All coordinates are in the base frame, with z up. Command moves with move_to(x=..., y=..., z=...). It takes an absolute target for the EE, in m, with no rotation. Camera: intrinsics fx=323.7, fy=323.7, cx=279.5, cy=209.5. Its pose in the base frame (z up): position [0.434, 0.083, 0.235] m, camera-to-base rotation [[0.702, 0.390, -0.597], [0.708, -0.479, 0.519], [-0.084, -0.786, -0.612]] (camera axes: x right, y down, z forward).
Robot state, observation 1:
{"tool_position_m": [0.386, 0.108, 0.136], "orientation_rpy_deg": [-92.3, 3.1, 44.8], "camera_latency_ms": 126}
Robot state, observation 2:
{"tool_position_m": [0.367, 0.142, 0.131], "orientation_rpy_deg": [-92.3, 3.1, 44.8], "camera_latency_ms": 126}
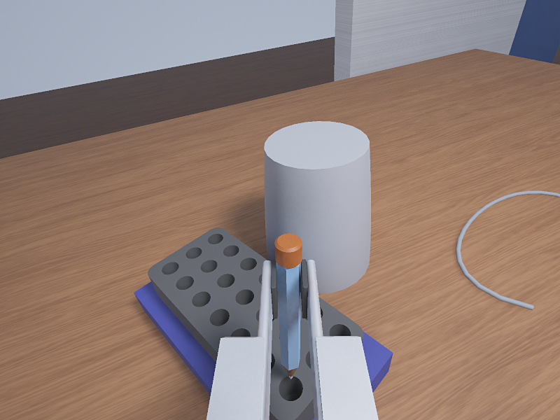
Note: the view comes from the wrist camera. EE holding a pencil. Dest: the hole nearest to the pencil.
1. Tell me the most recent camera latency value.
126 ms

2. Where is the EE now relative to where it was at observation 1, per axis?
[-0.019, 0.034, -0.005]
